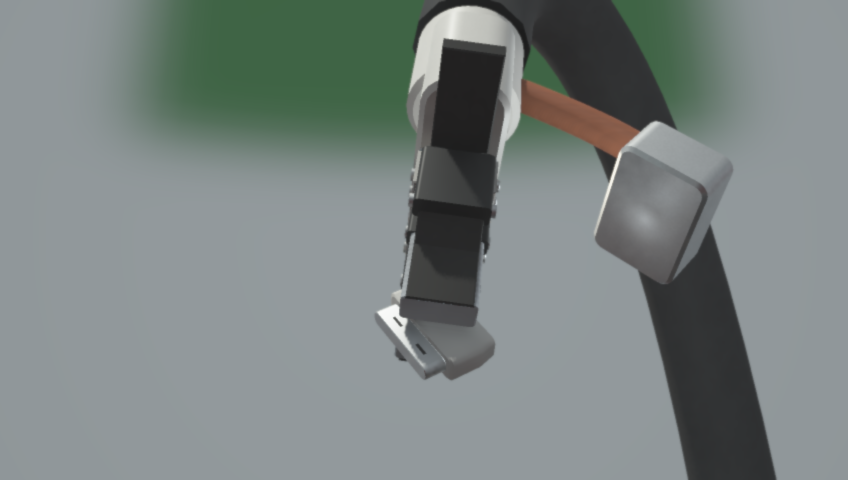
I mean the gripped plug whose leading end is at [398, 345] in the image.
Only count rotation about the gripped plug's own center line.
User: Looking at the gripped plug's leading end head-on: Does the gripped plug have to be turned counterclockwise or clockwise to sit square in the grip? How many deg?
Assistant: Clockwise, 6°

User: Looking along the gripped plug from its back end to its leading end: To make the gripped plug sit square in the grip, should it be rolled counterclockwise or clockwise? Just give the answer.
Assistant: Counterclockwise

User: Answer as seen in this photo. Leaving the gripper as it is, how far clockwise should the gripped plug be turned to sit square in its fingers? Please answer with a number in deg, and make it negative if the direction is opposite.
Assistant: 6

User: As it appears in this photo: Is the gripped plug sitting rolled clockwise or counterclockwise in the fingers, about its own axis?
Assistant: Counterclockwise
